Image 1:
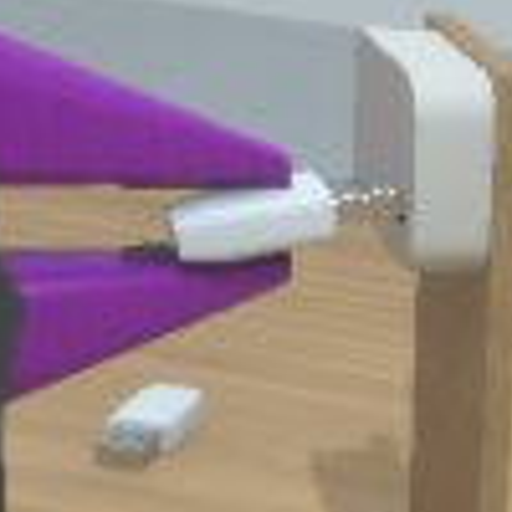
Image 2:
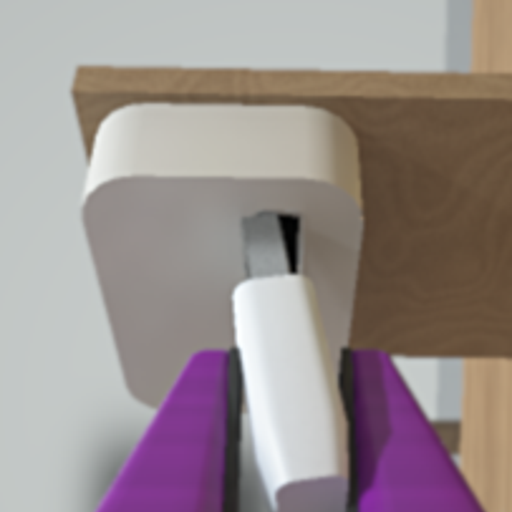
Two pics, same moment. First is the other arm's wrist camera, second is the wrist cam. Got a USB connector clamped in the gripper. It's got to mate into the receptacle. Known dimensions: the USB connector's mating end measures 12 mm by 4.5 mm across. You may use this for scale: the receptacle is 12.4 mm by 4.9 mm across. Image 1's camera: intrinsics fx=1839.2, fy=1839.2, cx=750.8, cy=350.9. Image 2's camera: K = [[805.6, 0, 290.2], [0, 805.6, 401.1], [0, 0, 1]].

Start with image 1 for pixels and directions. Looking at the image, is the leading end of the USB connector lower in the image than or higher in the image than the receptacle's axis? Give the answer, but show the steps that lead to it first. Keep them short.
Tip at [394, 192], receptacle at [397, 205]
Gap along the axis ≈ 0.7 mm
Pushed straight in, it lands at [398, 192]
Its miss has a component of 12.8 px up in the image
Scale that way ≈ 5.87 px/mm
Offset = 12.8 / 5.87 = 2.2 mm
Answer: higher
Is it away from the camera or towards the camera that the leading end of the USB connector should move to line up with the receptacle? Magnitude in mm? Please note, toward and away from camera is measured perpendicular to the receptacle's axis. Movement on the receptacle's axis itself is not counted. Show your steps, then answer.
Image 1: tip at [394, 192], receptacle at [397, 205]
Image 2: tip at [260, 250], receptacle at [279, 250]
Let g be the gap along the axis, d the offset away from image 1's camera, and s the offset downward in image 1
s ≈ -2.2 mm
In image 1 it looks 0.4 mm out along the axis: 0.98 g + 0.21 d = 0.4
In image 2 it looks 0.0 mm out along the axis: 0.72 g + 0.67 d - 0.19 s = 0.0
Solving: g = 0.7 mm, d = -1.4 mm
Answer: away, 1.4 mm
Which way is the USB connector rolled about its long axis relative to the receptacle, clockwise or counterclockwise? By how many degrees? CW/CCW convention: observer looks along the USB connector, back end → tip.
counterclockwise, 1°
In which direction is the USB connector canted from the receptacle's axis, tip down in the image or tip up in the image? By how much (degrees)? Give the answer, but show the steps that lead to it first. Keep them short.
Tip at [394, 192]
30 mm back along its center line: [216, 225]
If it were straight, that would be at [213, 195]
The difference has a component of 29.9 px down in the image
At about 6.1 px/mm, that's 29.9 / 6.1 = 4.9 mm
Its back end leans asin(4.9 / 30) = 9° that way, so its tip points up in the image
Answer: up, 9°
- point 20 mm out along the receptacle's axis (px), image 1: [278, 207]
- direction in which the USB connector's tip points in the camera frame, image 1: [0.91, -0.21, 0.36]
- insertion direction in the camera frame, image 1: [0.92, -0.05, 0.39]
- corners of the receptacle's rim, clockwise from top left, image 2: [259, 214], [300, 214], [297, 283], [260, 283]
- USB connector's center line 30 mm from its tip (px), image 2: [299, 449]
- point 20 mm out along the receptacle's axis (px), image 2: [278, 379]
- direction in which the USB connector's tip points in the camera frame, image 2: [-0.16, -0.80, 0.58]
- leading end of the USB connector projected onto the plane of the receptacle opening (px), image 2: [260, 246]
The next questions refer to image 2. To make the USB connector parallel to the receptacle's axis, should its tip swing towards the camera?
yes
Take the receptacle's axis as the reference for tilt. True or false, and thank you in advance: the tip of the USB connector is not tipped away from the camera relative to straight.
False
